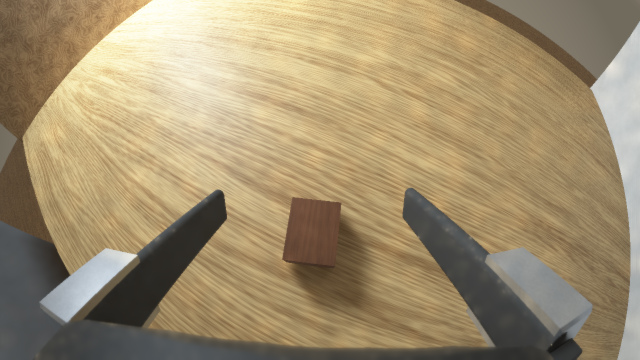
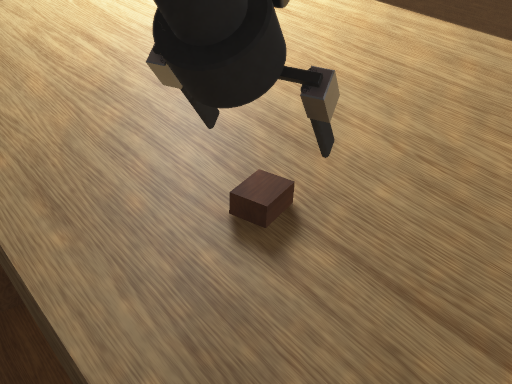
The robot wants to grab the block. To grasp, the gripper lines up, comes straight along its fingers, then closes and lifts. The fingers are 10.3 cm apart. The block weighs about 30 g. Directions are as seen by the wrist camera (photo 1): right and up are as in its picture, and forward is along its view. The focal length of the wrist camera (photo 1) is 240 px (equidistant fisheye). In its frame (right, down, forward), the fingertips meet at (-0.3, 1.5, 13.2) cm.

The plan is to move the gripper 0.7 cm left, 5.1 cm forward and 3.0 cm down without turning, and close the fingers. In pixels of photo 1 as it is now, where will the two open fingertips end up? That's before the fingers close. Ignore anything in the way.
(242, 236) and (371, 235)

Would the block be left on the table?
No
